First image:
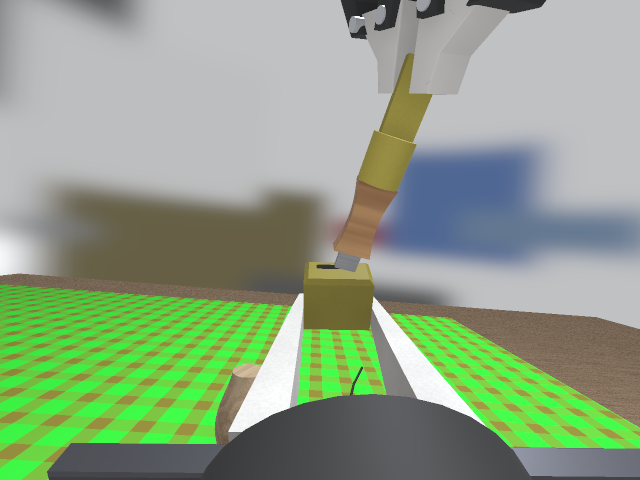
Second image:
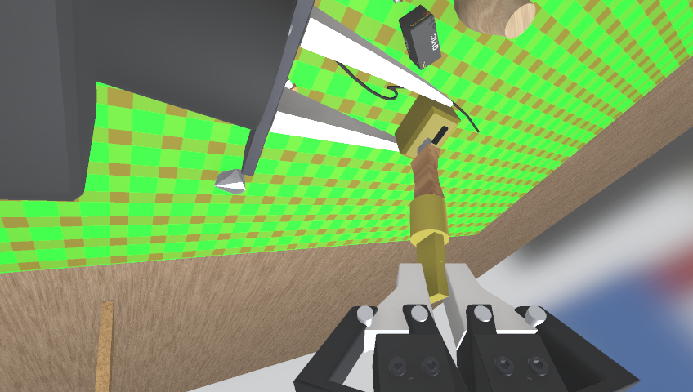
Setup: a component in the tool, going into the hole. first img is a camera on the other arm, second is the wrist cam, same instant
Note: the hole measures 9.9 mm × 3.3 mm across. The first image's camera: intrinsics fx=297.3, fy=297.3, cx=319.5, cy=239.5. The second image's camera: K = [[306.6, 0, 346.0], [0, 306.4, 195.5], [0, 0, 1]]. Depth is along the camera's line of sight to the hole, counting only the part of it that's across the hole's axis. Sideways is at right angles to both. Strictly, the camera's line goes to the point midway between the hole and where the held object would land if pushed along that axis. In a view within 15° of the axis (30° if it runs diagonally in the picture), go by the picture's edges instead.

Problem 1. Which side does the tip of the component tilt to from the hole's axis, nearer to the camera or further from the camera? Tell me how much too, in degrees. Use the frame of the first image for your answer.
nearer, 1°
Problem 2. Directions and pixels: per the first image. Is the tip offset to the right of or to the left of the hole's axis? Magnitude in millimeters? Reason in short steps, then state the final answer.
Tip at (344, 268), hole at (328, 266)
Gap along the axis ≈ 2.5 mm
Pushed straight in, it lands at (344, 273)
Its miss has a component of 16.0 px to the right
Scale that way ≈ 2.46 px/mm
Offset = 16.0 / 2.46 = 6.5 mm
So: right, 6.5 mm
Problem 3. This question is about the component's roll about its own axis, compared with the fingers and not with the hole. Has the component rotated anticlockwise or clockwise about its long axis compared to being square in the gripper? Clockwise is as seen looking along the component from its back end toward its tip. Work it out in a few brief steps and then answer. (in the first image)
Across its tip, its midline runs from (334, 266) to (354, 271)
Square in the fingers, that would run from (335, 268) to (352, 268)
So it's rolled about 24° clockwise
So: clockwise
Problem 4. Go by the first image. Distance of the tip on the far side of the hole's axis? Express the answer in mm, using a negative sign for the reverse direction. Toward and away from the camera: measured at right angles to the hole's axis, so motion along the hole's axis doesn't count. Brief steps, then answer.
The first image: tip at (344, 268), hole at (328, 266)
The second image: tip at (423, 144), hole at (439, 135)
Let g be the gap along the axis, d the offset away from the first image's camera, and s the offset to the right in the first image
s ≈ 6.5 mm
In the first image it looks -0.5 mm out along the axis: 0.86 g + 0.52 d - 0.02 s = -0.5
In the second image it looks -8.0 mm across the axis (right is positive): 0.45 d - 0.89 s = -8.0
Solving: g = 2.5 mm, d = -4.9 mm
So: -4.9
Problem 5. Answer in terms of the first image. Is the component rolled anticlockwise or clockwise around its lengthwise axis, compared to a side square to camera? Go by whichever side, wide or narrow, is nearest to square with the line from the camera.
anticlockwise
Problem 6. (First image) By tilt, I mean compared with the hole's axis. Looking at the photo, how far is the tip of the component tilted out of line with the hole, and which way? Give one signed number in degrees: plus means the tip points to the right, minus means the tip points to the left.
-15°
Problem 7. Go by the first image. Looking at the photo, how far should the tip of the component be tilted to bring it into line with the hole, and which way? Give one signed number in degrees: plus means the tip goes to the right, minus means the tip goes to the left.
15°
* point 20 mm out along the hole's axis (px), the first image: (330, 222)
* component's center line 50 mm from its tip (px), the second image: (429, 235)
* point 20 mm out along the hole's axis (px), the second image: (451, 157)
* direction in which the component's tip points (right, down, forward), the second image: [0.11, -0.79, 0.60]
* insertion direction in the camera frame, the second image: [0.00, -0.62, 0.78]
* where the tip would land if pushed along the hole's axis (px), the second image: (422, 141)
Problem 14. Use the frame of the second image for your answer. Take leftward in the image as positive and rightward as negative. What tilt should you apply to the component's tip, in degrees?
13°
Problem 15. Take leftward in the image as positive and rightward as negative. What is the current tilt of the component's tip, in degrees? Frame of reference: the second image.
-13°
